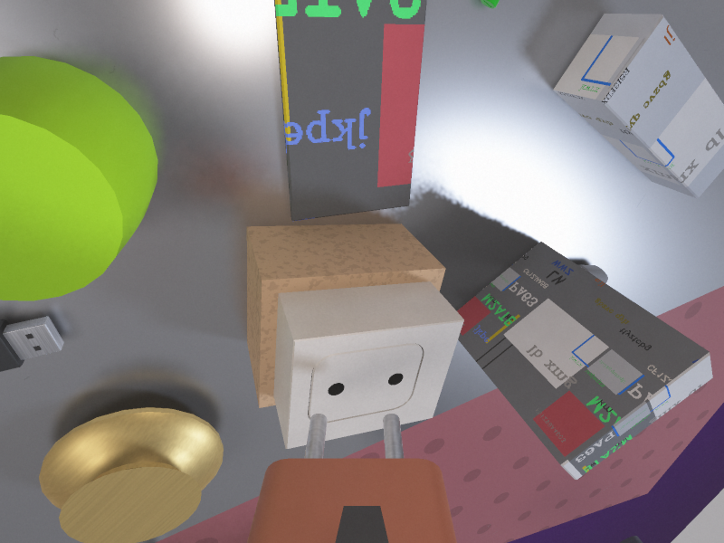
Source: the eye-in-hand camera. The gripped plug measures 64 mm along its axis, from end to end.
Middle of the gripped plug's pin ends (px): (355, 418)
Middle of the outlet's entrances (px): (366, 384)
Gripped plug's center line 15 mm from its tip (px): (354, 465)
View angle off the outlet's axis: 51°
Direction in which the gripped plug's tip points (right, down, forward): [0.00, -0.38, 0.92]
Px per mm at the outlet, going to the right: 3.4
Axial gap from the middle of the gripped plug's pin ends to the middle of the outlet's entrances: 12.3 mm
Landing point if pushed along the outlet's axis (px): (341, 384)

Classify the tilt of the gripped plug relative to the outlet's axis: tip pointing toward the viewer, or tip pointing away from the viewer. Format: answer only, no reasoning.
Away

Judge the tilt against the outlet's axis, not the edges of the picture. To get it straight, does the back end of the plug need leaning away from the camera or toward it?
Away from the camera

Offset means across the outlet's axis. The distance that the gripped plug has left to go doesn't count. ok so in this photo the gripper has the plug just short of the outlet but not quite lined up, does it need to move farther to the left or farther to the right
farther to the right

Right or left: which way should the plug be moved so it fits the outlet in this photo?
right

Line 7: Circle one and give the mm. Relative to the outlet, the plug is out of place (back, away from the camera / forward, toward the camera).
Forward, toward the camera, 4.8 mm

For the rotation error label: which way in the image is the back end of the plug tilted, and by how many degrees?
Left, 16°

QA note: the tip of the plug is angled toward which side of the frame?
Right

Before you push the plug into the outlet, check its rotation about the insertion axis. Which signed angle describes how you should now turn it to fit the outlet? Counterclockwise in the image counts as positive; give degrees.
-7°

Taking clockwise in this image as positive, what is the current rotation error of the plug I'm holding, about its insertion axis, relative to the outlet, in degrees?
-7°
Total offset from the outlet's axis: 8.4 mm
